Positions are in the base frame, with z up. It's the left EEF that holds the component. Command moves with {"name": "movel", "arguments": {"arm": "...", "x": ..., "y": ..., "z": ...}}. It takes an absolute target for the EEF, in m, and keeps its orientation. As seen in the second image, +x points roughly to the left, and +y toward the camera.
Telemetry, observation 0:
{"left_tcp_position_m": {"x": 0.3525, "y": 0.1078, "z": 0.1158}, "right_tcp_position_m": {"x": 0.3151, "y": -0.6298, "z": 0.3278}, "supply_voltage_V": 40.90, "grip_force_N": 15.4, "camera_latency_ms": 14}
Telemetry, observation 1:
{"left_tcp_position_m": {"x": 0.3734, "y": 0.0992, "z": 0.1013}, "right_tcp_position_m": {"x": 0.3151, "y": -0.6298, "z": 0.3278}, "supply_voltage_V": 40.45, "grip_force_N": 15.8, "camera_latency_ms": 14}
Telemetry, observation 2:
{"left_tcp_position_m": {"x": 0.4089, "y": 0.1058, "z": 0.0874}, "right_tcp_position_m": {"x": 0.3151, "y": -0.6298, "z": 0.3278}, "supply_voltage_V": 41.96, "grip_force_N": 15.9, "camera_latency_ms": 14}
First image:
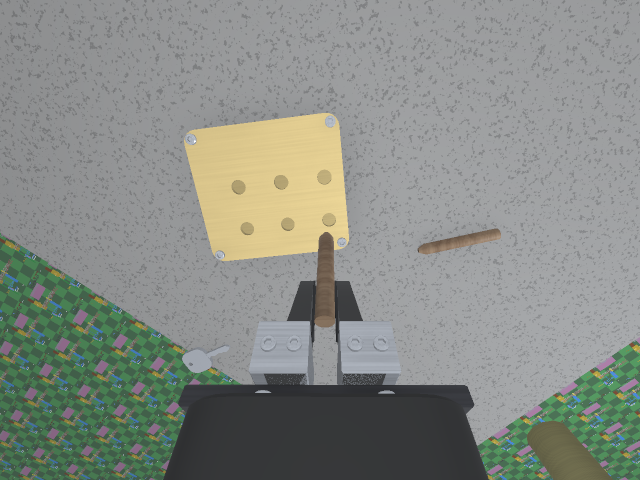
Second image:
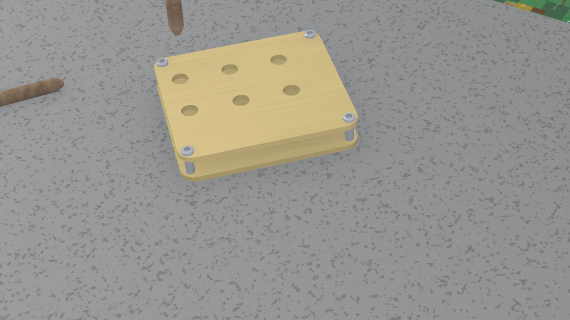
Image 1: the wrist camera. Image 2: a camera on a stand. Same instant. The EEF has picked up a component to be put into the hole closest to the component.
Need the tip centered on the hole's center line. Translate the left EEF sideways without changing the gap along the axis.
{"name": "movel", "arguments": {"arm": "left", "x": 0.4106, "y": 0.1078, "z": 0.0874}}
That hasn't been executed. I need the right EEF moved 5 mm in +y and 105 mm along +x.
{"name": "movel", "arguments": {"arm": "right", "x": 0.4201, "y": -0.6248, "z": 0.3278}}
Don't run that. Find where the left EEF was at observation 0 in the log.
{"x": 0.3525, "y": 0.1078, "z": 0.1158}
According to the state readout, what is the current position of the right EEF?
{"x": 0.3151, "y": -0.6298, "z": 0.3278}
